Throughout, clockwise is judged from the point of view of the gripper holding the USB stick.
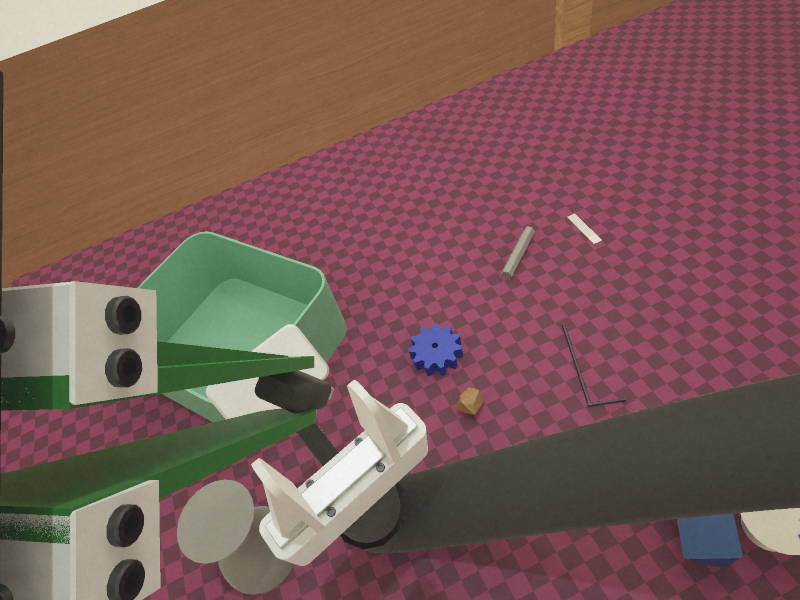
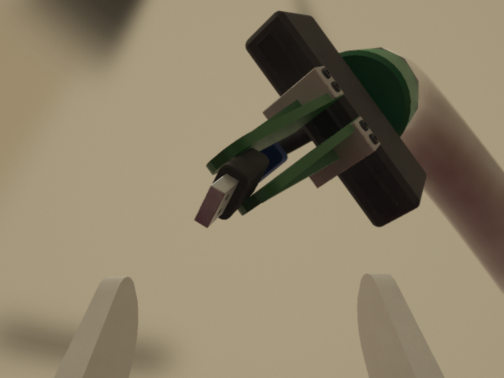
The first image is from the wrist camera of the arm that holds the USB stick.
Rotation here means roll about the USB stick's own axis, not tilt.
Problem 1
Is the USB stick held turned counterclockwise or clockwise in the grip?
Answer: clockwise
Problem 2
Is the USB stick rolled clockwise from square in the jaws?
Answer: yes
